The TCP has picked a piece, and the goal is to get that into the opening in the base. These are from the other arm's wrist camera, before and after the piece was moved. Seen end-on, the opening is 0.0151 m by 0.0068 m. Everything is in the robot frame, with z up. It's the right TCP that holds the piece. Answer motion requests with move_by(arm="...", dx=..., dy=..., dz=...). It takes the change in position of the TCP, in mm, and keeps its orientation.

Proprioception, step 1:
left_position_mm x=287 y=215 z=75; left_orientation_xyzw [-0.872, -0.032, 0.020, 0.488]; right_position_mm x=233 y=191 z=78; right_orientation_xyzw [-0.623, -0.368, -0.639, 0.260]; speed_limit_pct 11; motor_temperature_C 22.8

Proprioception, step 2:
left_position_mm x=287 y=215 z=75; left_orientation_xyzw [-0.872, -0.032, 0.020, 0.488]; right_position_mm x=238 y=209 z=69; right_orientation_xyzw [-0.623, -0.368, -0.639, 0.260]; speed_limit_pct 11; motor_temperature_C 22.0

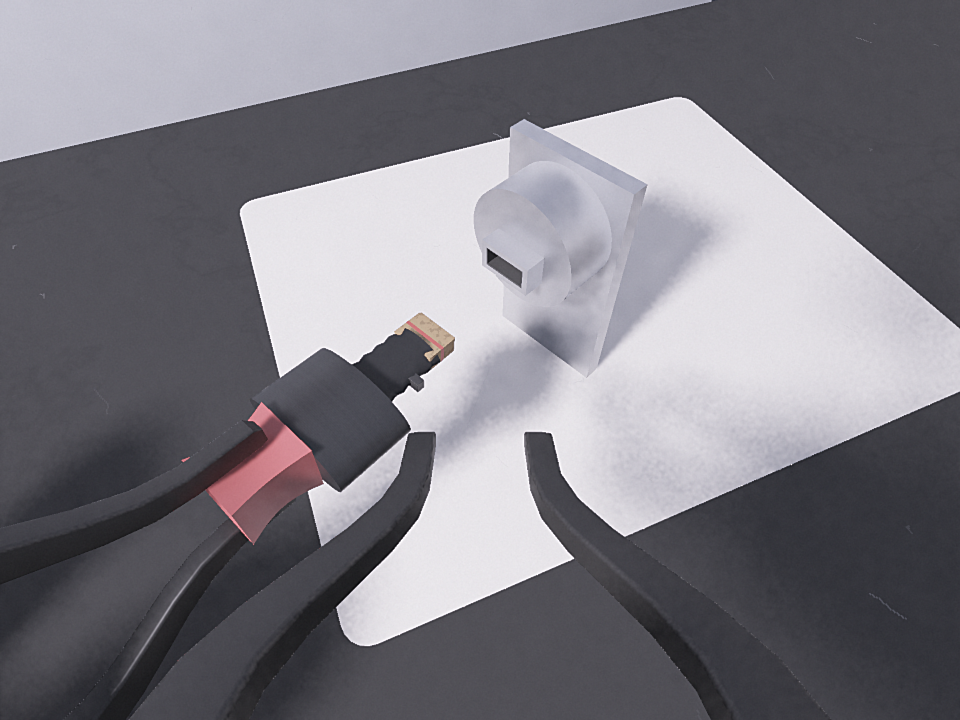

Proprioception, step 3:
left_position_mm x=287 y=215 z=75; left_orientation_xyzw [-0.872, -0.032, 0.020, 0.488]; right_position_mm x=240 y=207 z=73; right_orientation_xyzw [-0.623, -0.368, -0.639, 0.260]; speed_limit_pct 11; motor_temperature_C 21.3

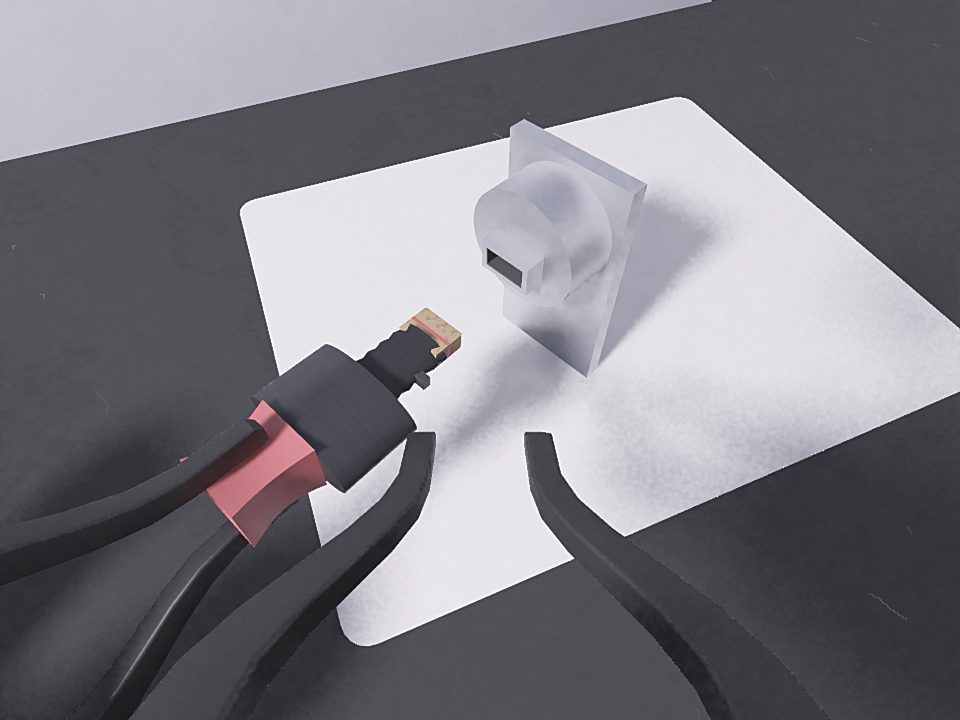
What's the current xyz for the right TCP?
x=240 y=207 z=73
